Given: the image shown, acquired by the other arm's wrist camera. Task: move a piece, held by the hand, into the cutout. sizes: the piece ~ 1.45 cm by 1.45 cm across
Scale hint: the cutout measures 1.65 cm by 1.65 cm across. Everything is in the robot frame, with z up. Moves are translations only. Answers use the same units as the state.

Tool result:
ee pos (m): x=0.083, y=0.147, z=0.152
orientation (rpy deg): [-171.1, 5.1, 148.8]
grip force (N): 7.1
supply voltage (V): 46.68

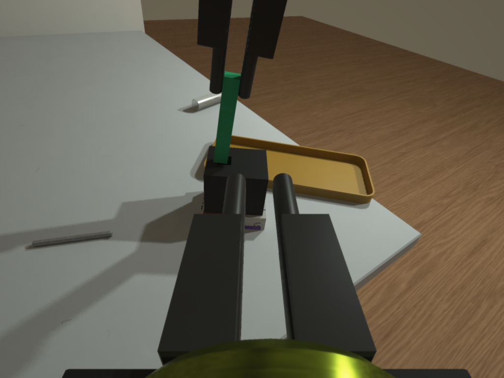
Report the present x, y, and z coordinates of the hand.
x=0.083, y=0.147, z=0.152
